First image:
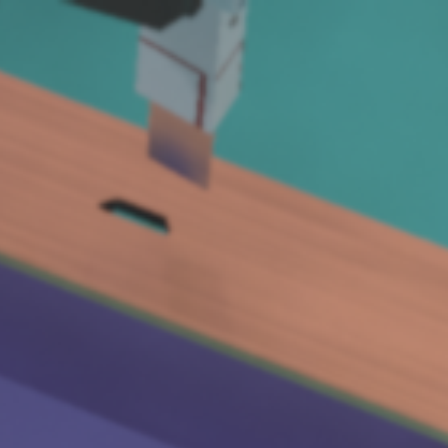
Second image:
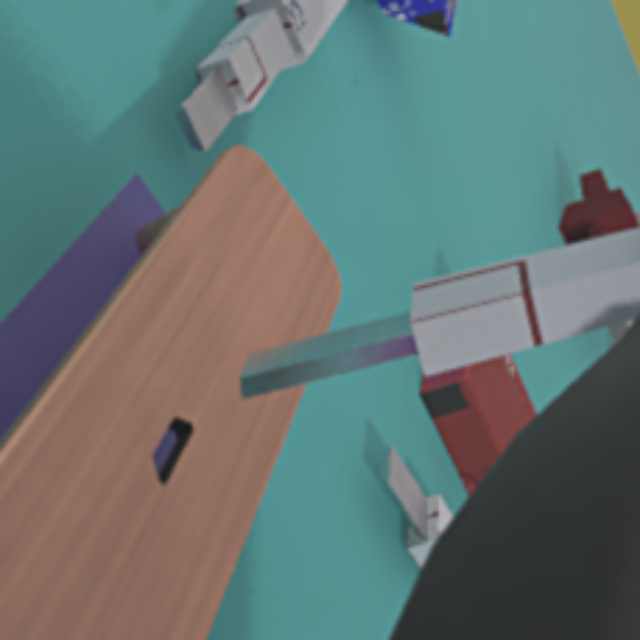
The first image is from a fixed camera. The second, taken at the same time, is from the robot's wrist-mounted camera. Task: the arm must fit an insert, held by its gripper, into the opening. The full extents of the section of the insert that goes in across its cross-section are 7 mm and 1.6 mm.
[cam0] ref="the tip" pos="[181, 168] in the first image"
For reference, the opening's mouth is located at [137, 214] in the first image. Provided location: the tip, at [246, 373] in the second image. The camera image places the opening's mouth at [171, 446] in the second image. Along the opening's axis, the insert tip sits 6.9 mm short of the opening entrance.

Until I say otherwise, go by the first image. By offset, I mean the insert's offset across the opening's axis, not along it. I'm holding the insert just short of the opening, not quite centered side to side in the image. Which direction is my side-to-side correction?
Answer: Leftward.
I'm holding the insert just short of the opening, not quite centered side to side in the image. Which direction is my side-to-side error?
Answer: Rightward.
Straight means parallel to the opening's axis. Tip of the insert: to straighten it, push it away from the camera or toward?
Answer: Toward
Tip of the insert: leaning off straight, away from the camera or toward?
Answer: Away
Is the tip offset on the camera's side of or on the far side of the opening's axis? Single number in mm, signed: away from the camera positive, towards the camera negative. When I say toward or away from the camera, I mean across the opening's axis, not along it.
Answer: -1
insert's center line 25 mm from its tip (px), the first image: [191, 37]
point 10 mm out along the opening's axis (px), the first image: [142, 136]
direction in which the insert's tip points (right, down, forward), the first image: [-0.10, 0.26, 0.96]
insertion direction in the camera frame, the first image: [-0.11, 0.57, 0.81]
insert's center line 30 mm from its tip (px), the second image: [585, 285]
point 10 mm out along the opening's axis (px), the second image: [272, 392]
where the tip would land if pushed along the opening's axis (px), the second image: [179, 409]
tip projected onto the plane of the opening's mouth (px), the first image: [177, 221]
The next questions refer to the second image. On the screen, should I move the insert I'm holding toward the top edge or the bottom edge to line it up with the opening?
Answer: bottom
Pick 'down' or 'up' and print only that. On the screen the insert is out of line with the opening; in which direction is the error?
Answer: up
